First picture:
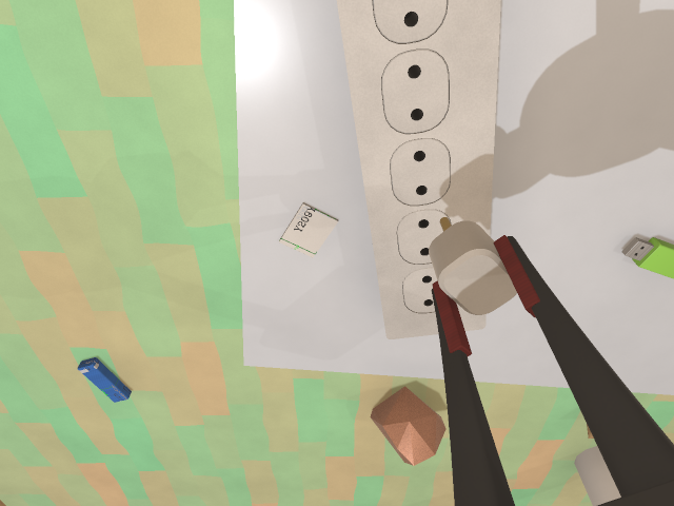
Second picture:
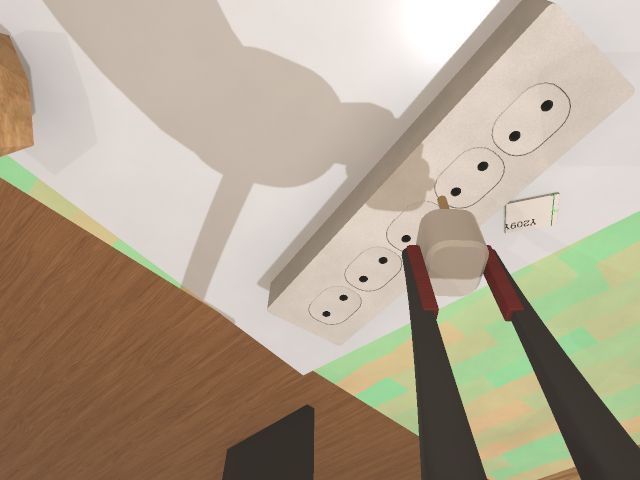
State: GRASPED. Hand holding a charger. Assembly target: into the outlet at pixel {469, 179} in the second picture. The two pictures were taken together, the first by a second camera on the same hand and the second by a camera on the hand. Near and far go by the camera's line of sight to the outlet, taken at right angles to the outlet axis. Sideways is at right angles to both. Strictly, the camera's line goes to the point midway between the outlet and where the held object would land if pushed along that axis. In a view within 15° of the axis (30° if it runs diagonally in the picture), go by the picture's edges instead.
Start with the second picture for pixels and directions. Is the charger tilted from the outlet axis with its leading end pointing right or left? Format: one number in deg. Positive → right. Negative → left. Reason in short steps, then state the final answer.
Leading end at (438, 214)
30 mm back along its center line: (449, 253)
If it were straight, that would be at (453, 251)
The difference has a component of 4.4 px left
At about 2.32 px/mm, that's 4.4 / 2.32 = 1.9 mm
Its tail end leans asin(1.9 / 30) = 4° that way, so its leading end points right
=> 4
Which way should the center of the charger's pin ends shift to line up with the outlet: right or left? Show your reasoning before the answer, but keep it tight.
Leading end at (438, 214), outlet at (469, 179)
Gap along the axis ≈ 23.4 mm
Pushed straight in, it lands at (428, 190)
Its miss has a component of 41.5 px left
Scale that way ≈ 1.95 px/mm
Offset = 41.5 / 1.95 = 21.3 mm
=> Right
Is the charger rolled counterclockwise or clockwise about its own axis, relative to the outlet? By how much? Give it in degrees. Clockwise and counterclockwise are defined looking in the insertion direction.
Counterclockwise, 36°
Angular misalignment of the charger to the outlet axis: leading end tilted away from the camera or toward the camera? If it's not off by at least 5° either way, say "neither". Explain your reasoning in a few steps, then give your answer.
If it were straight, the charger would be seen about 37° from end-on
It's seen about 37° from end-on
Its tail end leans 37 - 37 = 0°
=> neither
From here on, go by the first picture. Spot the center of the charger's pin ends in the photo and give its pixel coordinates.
(456, 232)
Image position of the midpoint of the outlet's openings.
(424, 238)
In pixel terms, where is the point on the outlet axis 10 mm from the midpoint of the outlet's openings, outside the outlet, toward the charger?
(427, 249)
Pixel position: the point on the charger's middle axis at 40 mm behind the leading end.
(479, 283)
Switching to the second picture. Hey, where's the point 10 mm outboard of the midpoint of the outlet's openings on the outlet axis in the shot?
(474, 188)
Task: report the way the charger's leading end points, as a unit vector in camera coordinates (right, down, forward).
[0.05, -0.63, 0.77]
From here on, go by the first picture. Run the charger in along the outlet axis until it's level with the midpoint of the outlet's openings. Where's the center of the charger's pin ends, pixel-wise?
(446, 207)
